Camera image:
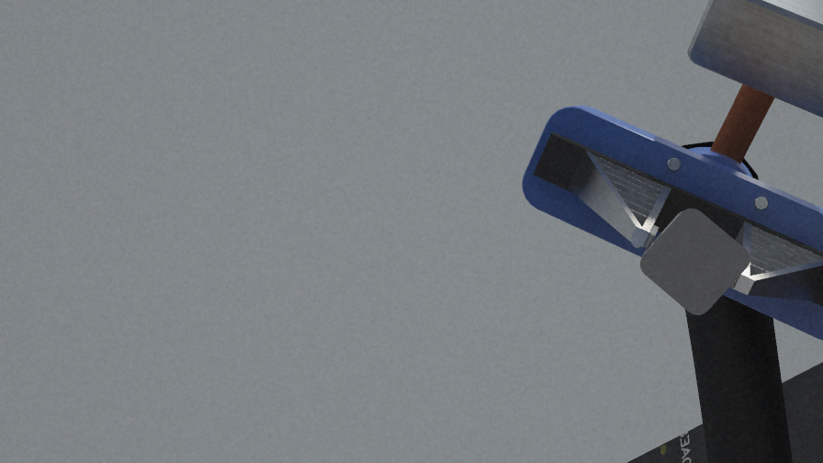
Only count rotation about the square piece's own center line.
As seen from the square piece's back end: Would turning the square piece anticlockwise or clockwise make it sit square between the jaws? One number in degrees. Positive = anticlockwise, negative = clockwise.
-16
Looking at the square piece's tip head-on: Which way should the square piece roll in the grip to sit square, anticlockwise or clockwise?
anticlockwise
